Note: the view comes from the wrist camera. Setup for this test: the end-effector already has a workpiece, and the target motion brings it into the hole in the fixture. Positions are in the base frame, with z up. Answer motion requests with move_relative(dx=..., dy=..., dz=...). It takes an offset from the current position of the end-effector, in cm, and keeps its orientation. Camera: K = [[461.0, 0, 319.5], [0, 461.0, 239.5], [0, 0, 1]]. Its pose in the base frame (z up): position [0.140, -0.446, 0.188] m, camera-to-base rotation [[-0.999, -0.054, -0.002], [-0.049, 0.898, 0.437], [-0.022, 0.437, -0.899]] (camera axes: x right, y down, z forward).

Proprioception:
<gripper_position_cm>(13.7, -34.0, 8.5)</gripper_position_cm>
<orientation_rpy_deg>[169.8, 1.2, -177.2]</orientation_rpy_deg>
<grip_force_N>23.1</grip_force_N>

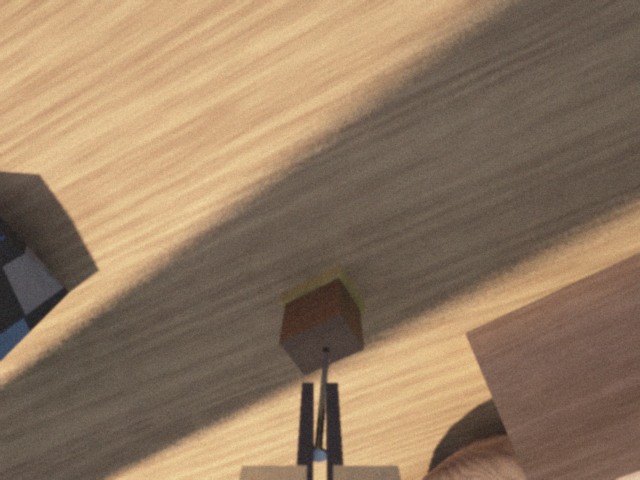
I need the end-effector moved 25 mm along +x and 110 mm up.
move_relative(dx=2.5, dy=0.0, dz=11.0)
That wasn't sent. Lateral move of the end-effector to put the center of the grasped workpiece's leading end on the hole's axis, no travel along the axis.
move_relative(dx=0.0, dy=0.3, dz=0.0)
